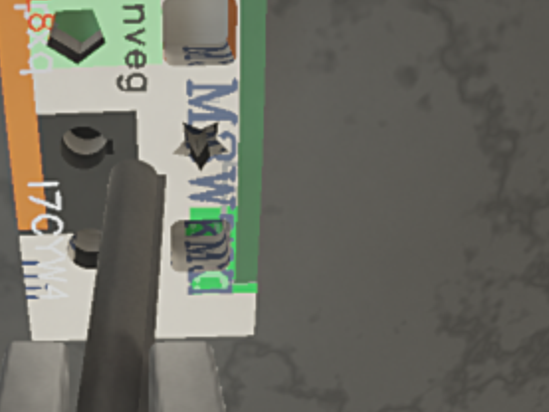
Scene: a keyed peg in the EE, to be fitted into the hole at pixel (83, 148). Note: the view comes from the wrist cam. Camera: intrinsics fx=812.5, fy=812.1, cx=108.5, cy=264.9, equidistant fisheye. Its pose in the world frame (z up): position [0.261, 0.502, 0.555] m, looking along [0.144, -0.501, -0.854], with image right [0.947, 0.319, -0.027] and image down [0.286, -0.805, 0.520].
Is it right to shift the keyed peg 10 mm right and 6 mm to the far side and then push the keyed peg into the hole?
No. That move goes the wrong way. Swing the keyed peg's tail end 3 degrees right and 16 degrees to the near side, pivoting on its leading end. Turn it 3 degrees counterclockwise, as seen from its tail end. Move the keyed peg 10 mm left and 6 mm to the far side. Then guide it straight in.
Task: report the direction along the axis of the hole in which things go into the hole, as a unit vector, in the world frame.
[0.00, 0.00, -1.00]
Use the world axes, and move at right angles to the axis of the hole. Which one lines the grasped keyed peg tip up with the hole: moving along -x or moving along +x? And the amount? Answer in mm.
-x, 8 mm
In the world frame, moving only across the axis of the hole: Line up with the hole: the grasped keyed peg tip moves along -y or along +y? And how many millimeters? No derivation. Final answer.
-y, 9 mm
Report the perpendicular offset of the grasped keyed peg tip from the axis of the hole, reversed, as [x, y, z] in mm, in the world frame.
[-7.8, -8.5, 0.0]
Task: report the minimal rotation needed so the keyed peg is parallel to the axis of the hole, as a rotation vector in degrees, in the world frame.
[-16, -1, 0]
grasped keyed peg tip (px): [134, 177]
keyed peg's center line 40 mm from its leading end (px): [112, 372]
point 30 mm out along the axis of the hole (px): [73, 218]
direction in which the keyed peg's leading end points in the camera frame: [0.09, -0.73, 0.68]
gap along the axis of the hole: 26 mm
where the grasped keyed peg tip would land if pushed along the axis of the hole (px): [134, 122]
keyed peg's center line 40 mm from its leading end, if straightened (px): [134, 313]
